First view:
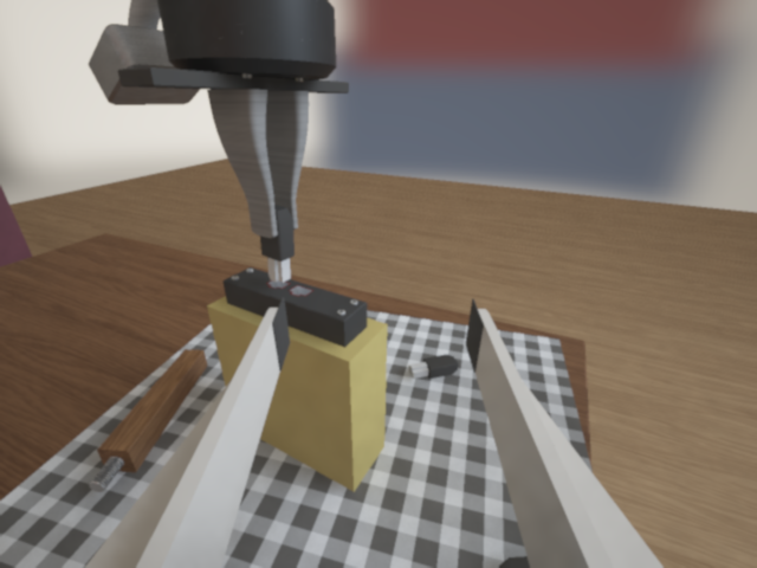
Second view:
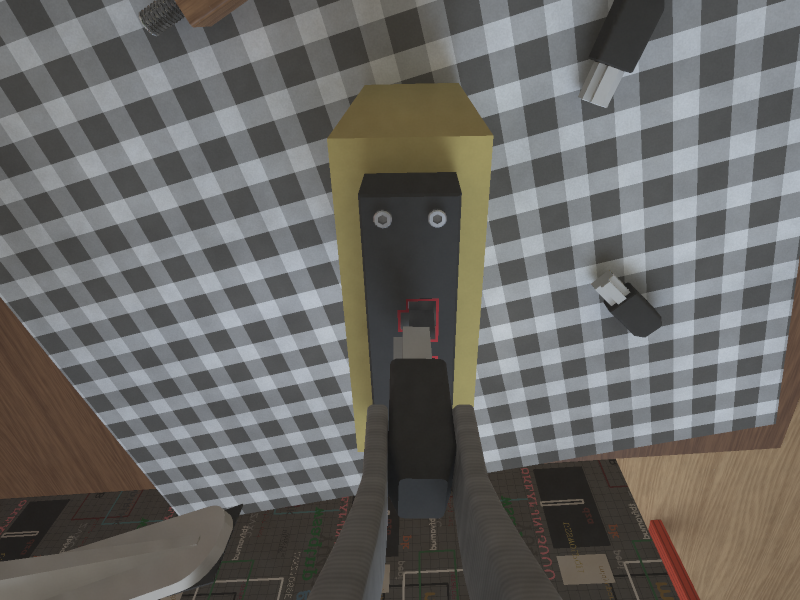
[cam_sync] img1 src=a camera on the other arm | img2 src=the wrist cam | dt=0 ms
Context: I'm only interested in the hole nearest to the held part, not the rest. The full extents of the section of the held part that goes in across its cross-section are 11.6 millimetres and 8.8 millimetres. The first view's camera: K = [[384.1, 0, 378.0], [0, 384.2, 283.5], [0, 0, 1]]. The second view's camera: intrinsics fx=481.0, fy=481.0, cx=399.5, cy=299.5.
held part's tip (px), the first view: (279, 277)
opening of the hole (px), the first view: (278, 283)
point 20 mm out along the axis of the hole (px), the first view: (275, 254)
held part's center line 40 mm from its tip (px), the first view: (275, 214)
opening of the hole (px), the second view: (422, 320)
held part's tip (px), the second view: (415, 344)
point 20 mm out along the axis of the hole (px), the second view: (423, 369)
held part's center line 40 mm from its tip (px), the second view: (421, 478)
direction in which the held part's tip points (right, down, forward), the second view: [0.00, -0.55, 0.84]
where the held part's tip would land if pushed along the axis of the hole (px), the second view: (415, 331)
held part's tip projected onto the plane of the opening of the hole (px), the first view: (280, 286)

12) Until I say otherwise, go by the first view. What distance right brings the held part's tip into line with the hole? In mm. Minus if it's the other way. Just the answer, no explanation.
-1.1

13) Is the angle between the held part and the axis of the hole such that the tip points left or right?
left

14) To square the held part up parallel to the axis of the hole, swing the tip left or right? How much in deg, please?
right, 3°

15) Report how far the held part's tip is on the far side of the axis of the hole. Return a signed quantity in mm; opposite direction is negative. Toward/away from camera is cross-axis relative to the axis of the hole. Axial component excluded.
-3.9

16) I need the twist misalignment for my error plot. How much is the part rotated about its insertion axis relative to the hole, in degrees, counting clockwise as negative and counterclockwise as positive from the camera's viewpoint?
-3°
